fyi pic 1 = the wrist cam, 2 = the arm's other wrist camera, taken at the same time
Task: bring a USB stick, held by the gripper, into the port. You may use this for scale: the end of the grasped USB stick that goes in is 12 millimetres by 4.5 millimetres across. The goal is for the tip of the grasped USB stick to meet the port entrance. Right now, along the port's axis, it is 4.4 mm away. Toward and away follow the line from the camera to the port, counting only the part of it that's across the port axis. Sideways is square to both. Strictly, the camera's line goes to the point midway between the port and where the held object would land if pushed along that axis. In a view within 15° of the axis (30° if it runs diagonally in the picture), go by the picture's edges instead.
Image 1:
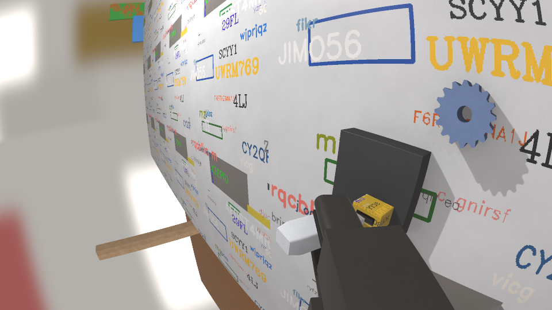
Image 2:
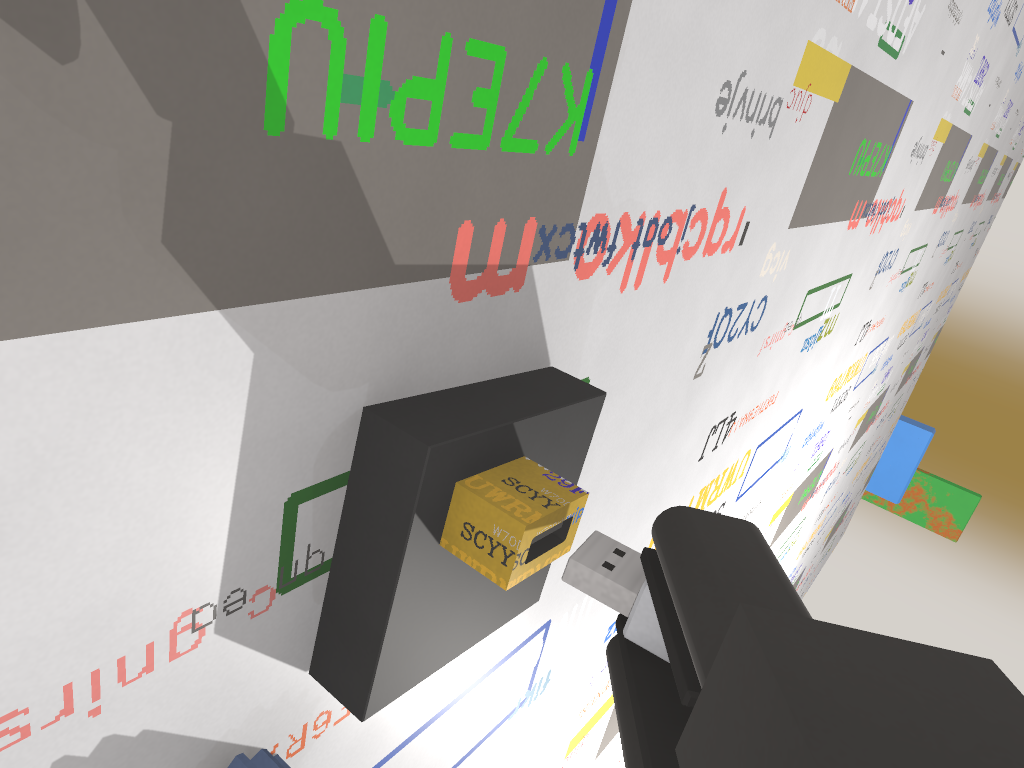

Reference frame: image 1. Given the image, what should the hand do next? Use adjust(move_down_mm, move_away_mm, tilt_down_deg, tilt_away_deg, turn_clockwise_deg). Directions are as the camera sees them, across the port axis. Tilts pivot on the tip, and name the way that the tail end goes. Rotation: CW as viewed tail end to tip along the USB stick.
adjust(3.0, -0.7, 8, -4, 0)
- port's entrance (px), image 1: [364, 217]
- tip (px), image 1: [356, 216]
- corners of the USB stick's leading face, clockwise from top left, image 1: [350, 207], [365, 218], [363, 225], [348, 214]
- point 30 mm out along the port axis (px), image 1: [328, 240]
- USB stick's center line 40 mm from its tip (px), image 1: [294, 237]
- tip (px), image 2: [578, 553]
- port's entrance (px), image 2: [549, 539]
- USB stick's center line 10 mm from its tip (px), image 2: [633, 583]
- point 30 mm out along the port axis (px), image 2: [717, 643]
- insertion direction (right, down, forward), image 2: [-0.78, -0.40, 0.48]
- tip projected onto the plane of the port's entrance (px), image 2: [556, 540]
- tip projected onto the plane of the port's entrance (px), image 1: [361, 213]
